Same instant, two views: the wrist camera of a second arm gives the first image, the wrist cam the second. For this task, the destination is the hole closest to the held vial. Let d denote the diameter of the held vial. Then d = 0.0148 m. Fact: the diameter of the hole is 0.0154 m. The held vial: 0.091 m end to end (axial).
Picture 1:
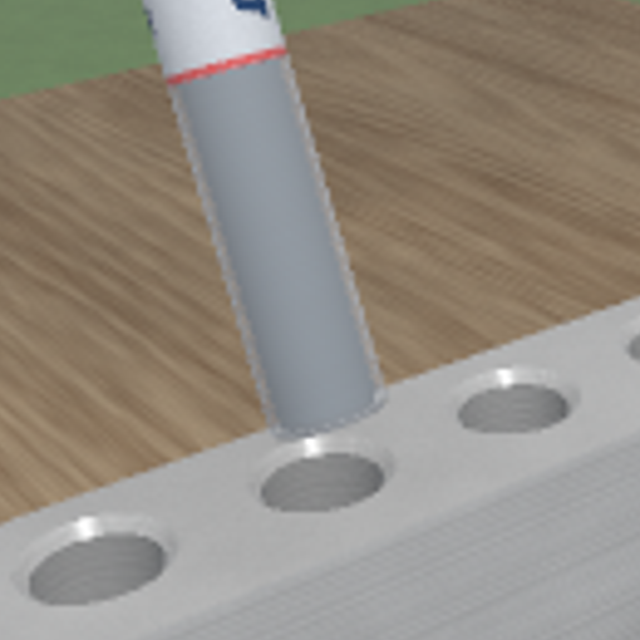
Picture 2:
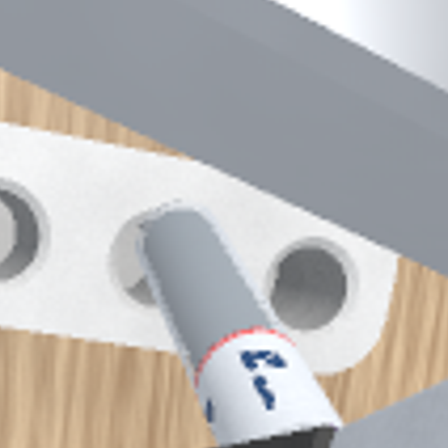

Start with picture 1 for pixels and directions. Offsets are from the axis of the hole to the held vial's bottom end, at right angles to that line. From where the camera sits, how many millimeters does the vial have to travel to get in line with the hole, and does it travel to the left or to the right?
2 mm, to the left
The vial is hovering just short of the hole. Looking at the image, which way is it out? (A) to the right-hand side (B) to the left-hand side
A
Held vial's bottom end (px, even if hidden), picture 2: (177, 240)
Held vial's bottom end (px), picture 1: (331, 421)
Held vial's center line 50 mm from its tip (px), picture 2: (257, 394)
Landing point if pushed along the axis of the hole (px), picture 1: (337, 486)
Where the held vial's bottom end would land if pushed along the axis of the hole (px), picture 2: (164, 239)
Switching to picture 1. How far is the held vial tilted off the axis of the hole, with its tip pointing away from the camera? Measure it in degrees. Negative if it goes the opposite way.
-18
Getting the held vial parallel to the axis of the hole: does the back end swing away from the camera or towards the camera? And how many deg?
Towards, 18 degrees
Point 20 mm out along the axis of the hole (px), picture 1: (309, 331)
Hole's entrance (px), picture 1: (321, 472)
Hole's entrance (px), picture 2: (160, 264)
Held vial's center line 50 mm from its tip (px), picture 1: (218, 38)
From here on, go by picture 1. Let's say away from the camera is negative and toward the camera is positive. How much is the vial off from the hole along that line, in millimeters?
+4 mm
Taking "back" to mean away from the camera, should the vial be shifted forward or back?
back
